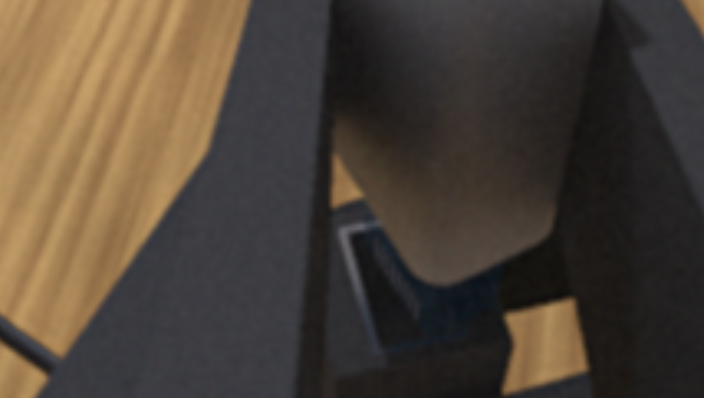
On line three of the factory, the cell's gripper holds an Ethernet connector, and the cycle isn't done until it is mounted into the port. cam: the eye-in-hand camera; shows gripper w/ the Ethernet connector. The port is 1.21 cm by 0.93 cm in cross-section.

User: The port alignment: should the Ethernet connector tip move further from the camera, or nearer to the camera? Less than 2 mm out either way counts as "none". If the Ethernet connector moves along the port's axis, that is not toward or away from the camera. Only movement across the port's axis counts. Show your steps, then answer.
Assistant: Leading end at (428, 274), port at (401, 281)
Gap along the axis ≈ 0.2 mm
Pushed straight in, it lands at (427, 275)
Its miss has a component of 8.7 px further from the camera
Scale that way ≈ 9.68 px/mm
Offset = 8.7 / 9.68 = 0.9 mm
So: none

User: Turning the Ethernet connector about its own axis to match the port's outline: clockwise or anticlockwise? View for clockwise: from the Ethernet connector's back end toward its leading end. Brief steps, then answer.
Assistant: Across its leading end, its midline runs from (384, 295) to (470, 254)
Matched to the port, that would run from (379, 284) to (475, 264)
So it's rolled about 15° anticlockwise
So: clockwise

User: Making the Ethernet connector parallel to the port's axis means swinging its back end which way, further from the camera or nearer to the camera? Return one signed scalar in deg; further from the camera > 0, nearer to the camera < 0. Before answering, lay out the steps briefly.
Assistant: If it were straight, the Ethernet connector would be seen about 30° from end-on
It's seen about 30° from end-on
Its back end leans 30 - 30 = 0°
So: 0

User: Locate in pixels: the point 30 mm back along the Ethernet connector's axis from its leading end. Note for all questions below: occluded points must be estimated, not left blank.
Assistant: (453, 69)

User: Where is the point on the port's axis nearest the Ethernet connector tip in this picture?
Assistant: (401, 280)

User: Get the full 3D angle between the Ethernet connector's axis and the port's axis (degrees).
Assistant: 0°
